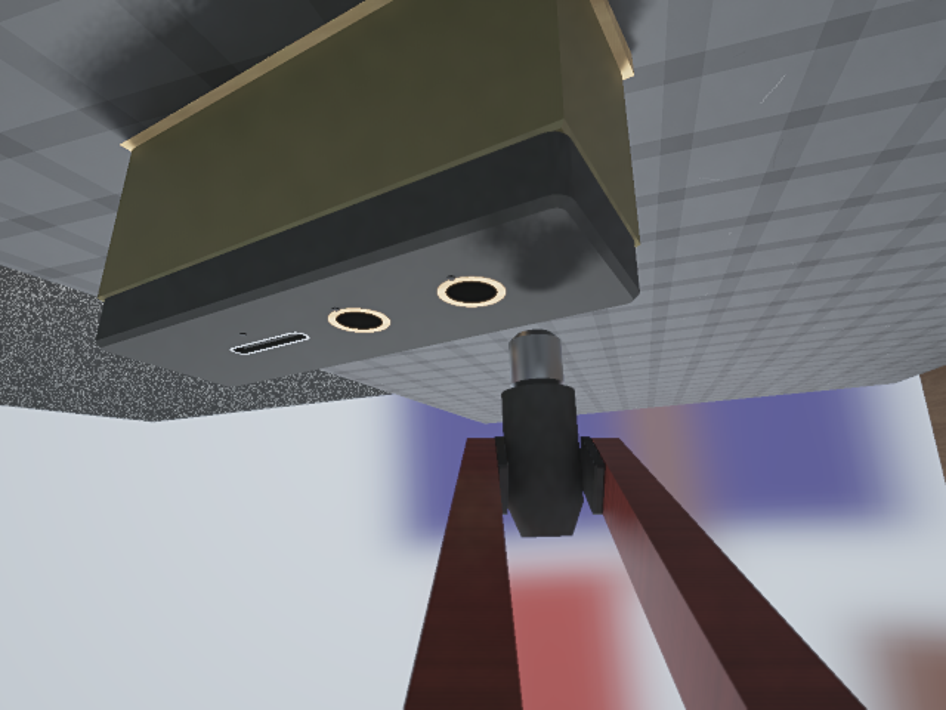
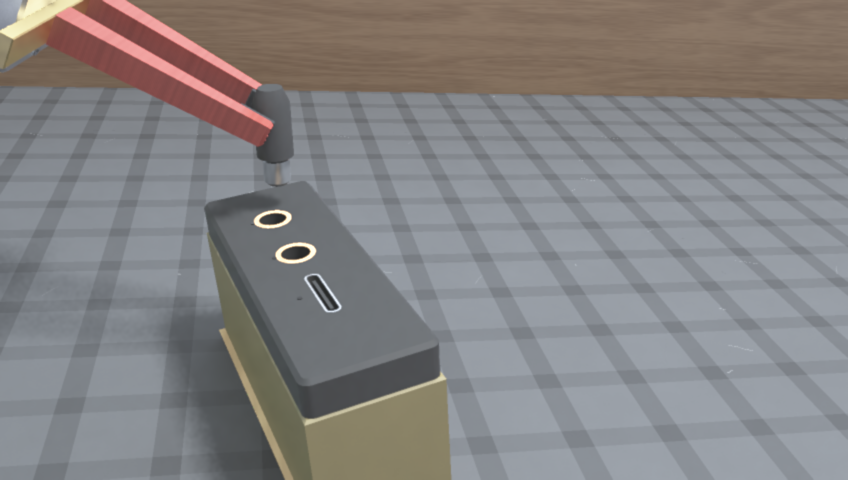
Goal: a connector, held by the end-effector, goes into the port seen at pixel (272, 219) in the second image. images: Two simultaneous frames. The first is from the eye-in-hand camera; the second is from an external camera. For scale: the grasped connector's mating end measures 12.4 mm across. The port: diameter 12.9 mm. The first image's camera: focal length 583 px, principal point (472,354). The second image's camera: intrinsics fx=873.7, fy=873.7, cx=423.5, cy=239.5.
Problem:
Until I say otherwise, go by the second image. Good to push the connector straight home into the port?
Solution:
Not yet. Swing the connector's back end 3° left, pivoting on its tip. Move the connector 5 mm left and 14 mm toward the camera. Then guide it straight in.
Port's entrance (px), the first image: (471,292)
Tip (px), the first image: (534,335)
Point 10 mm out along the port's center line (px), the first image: (471,330)
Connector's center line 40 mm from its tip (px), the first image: (545,509)
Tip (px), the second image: (278,182)
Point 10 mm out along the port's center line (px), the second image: (269,199)
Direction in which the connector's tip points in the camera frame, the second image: [0.00, 0.89, 0.46]
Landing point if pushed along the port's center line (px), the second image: (281,204)
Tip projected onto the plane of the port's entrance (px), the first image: (532,292)
